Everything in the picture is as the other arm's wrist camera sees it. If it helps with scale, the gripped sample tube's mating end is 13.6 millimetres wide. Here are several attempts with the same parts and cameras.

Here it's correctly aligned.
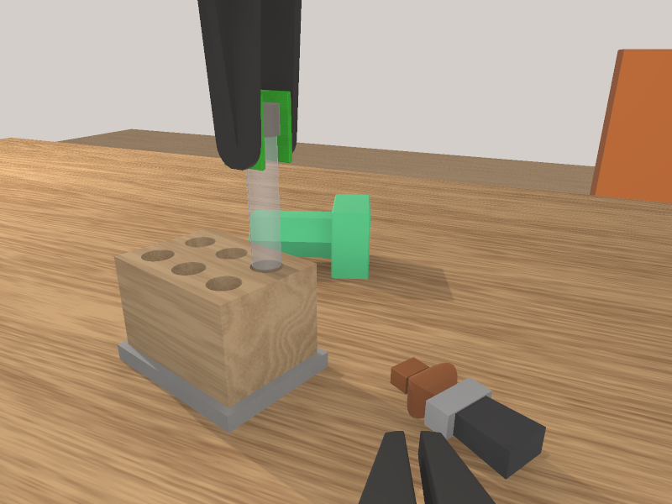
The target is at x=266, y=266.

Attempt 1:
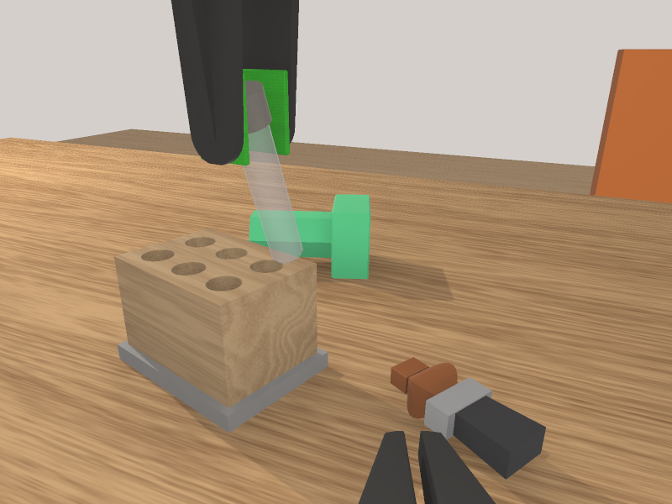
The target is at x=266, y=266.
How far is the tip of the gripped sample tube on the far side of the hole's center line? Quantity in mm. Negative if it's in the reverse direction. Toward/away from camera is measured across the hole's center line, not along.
-16.5

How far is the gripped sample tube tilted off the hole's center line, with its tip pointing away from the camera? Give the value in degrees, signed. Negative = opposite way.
16

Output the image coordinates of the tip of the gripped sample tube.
x=287, y=253

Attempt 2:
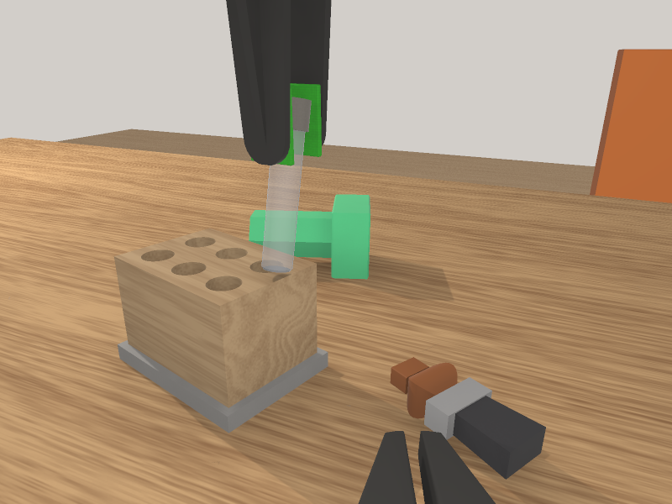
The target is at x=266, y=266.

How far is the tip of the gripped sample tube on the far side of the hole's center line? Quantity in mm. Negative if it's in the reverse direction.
-12.8

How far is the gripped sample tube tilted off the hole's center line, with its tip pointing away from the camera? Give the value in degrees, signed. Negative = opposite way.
-9

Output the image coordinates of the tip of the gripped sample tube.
x=276, y=269

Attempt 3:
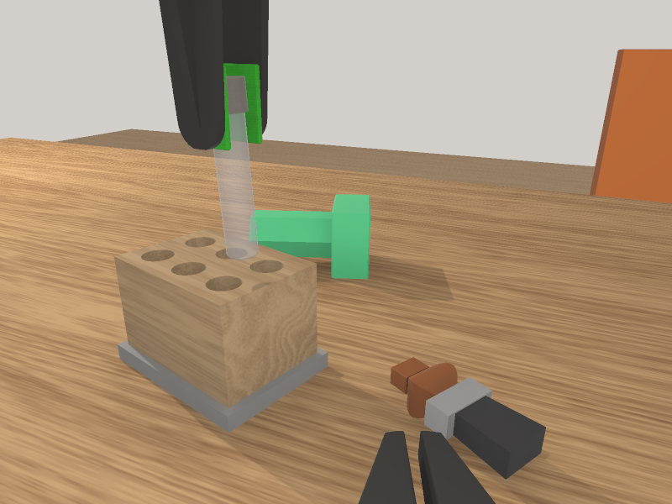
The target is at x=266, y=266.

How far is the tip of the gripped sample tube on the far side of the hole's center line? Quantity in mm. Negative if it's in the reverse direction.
-11.7

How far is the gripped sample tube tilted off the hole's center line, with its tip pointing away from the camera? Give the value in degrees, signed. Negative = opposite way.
1

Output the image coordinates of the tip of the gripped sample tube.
x=242, y=254

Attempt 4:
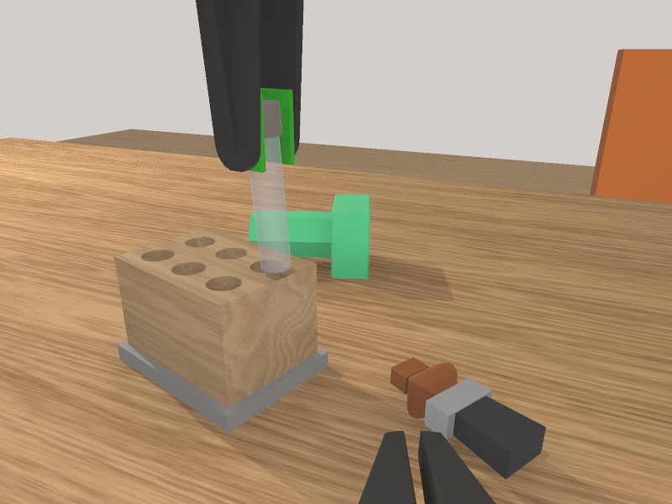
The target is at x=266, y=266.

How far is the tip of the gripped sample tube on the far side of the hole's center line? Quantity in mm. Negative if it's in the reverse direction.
-6.6

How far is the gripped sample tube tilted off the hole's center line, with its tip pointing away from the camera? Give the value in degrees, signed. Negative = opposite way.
2

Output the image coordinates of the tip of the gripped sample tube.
x=276, y=268

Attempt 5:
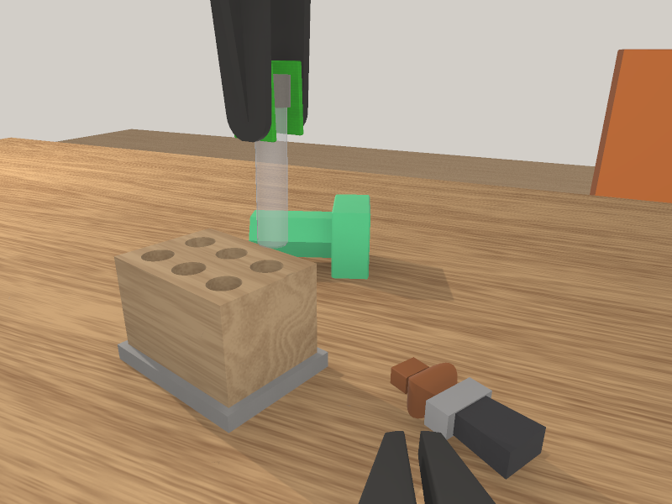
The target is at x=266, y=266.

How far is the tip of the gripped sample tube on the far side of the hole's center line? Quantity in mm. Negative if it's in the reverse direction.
-2.3

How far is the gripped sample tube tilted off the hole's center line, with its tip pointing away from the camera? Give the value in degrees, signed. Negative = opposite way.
-1

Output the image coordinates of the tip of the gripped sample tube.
x=272, y=243

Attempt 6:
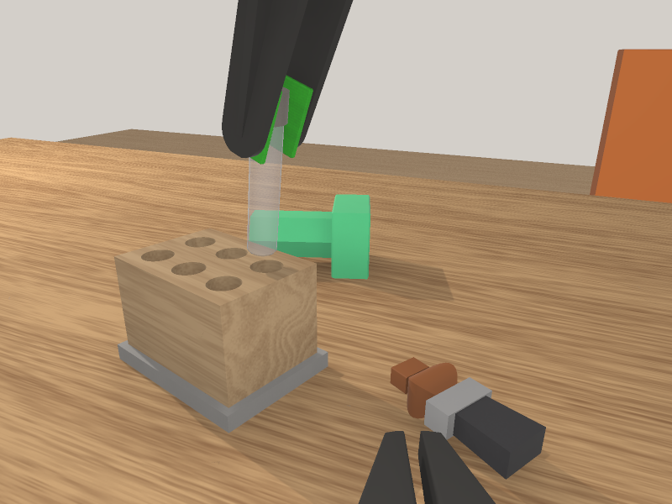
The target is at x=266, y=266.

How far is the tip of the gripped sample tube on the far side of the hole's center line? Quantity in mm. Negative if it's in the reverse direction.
1.7

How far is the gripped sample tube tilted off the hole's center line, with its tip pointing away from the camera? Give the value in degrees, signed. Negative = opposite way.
9

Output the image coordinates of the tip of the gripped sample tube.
x=261, y=249
